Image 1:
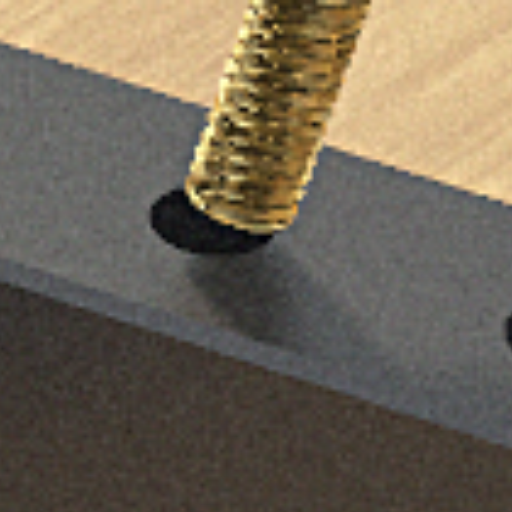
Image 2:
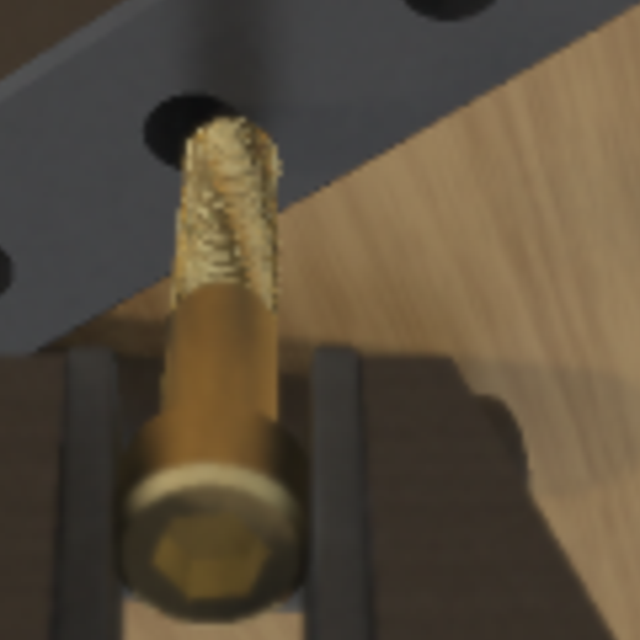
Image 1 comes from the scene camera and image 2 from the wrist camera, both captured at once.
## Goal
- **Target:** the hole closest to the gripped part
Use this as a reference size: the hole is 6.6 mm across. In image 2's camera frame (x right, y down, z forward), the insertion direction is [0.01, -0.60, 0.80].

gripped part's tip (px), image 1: (238, 205)
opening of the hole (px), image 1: (212, 220)
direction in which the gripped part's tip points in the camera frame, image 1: [-0.30, 0.79, 0.54]
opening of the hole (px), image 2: (194, 133)
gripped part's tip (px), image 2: (232, 158)
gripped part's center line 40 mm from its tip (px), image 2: (211, 533)
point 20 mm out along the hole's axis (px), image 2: (187, 362)
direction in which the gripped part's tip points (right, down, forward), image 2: [0.03, -0.37, 0.93]
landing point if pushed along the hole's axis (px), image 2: (232, 133)
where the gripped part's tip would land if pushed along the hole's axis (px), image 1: (234, 245)

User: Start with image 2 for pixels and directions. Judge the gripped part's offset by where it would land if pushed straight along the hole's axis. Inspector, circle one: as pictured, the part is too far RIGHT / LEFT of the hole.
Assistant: Right

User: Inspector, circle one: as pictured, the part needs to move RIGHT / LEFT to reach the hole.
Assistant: Left

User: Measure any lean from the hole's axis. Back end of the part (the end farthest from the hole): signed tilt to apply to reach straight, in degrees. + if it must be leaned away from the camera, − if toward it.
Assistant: 15°

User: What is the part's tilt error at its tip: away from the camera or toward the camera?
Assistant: The tip is off by 15° away from the camera.

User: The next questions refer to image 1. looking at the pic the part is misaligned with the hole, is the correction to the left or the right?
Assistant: to the left

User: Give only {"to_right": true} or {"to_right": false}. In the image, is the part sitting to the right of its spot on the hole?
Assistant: {"to_right": true}
